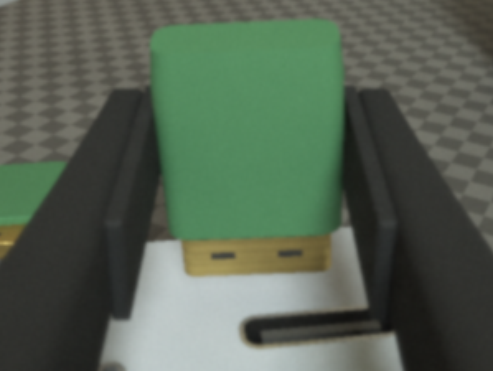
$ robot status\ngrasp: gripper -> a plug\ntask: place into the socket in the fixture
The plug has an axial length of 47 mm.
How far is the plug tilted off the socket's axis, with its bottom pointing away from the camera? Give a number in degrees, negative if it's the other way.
5
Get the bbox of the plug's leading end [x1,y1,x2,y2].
[184, 250, 331, 277]
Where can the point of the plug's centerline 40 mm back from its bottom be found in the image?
(247, 76)
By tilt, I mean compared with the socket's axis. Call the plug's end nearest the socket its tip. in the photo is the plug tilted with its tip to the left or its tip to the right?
right
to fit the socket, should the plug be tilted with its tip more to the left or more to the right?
left
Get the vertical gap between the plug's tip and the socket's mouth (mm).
7.8 mm
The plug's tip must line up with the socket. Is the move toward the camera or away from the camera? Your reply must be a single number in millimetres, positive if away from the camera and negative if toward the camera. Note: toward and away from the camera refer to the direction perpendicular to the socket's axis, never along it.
-7.1
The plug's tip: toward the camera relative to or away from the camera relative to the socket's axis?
Away
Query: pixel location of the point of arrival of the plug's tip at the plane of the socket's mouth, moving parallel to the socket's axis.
(257, 297)
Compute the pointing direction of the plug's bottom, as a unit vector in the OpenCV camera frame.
[0.05, 0.88, 0.47]
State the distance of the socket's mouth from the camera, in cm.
14.4 cm
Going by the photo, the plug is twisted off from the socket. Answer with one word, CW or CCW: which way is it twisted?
CW
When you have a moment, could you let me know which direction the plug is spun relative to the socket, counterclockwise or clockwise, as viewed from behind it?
Clockwise
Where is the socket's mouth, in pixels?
(321, 326)
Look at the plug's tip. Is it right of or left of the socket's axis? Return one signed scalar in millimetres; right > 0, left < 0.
-12.0
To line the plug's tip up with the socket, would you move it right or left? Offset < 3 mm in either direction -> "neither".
Right
